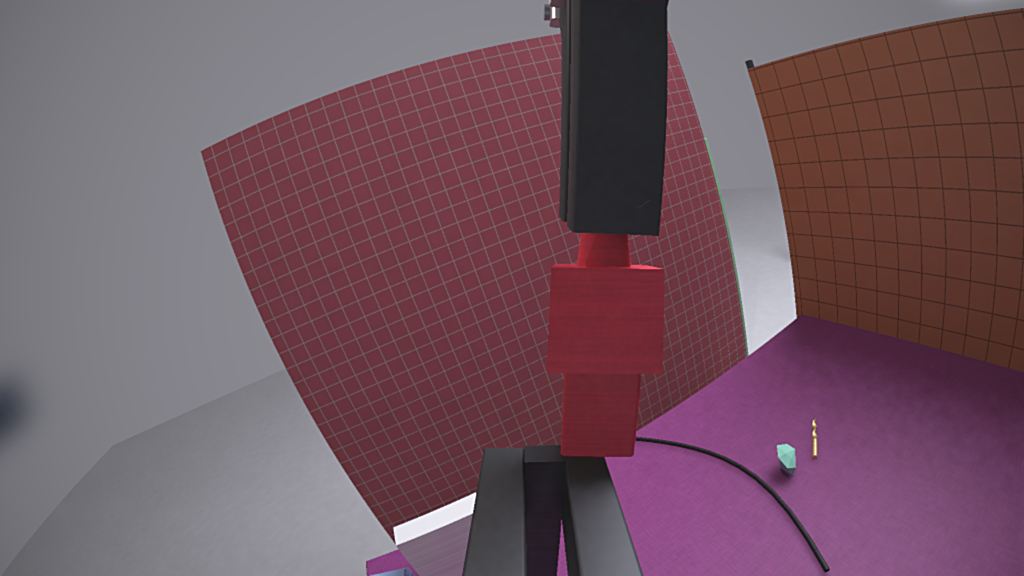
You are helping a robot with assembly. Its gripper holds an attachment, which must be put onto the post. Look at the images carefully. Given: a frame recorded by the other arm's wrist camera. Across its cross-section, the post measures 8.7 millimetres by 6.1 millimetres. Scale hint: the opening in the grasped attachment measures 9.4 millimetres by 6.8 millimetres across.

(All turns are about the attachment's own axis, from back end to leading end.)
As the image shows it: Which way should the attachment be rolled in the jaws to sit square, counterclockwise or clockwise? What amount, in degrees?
counterclockwise, 7.5°
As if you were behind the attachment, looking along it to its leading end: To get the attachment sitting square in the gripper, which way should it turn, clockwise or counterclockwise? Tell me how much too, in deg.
counterclockwise, 7.5°
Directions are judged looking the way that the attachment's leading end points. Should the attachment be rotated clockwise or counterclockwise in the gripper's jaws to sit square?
counterclockwise
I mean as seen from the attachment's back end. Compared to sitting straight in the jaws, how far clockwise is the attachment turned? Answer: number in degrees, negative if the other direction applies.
7.5
